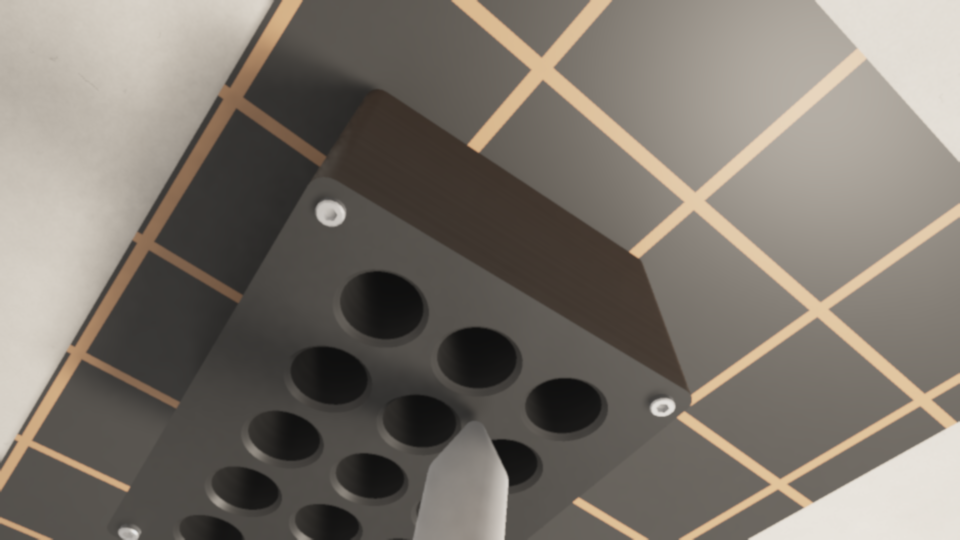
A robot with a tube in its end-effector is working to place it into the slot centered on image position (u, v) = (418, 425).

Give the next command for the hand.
Tilt the tube's rear end 4.1° to the right and 2.8° further from the camera, pivoting on its leading end. Shift the tube 12 mm to the left and 4 mm further from the camera. Then slide it straight in.
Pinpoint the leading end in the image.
x=475, y=427
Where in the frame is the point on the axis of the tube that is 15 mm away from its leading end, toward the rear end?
x=466, y=484
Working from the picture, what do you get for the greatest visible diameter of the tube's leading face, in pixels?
18
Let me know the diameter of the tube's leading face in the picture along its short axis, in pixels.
14
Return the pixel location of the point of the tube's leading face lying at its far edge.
x=474, y=434
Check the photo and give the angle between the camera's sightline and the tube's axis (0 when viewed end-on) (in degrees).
43.8
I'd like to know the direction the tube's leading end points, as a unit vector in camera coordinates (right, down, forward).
[0.11, -0.47, 0.88]
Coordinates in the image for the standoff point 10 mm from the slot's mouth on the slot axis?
x=413, y=463
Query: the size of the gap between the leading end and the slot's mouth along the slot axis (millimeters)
3
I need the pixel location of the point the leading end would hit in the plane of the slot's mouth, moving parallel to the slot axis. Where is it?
x=475, y=417
